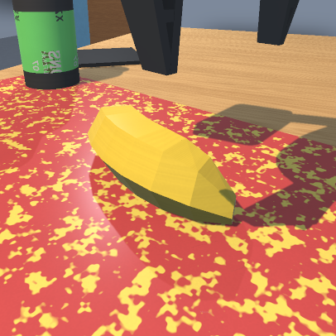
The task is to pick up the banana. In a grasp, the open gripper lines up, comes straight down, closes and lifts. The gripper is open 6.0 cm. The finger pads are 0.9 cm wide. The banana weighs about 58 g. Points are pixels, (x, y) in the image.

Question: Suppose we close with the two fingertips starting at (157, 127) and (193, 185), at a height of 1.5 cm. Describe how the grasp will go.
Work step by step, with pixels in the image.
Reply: Way in: a finger hits the banana at (184, 164).
Answer: A finger hits the banana on the way in.
